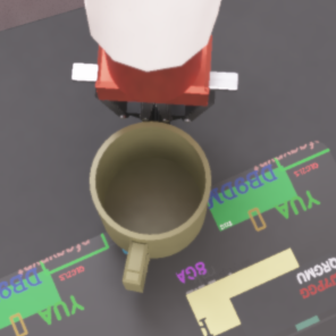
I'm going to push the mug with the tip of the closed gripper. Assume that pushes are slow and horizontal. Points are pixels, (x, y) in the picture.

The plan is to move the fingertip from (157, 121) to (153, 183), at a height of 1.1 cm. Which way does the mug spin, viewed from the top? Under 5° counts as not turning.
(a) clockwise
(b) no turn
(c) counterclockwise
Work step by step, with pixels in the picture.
In the picture, it goes mostly down.
The center of mass is at (150, 203). Projected to the push's height, it's at (151, 210).
The push's line passes through the center of mass.
Pushing down, through the center of mass, slides it with almost no turn.
Answer: b
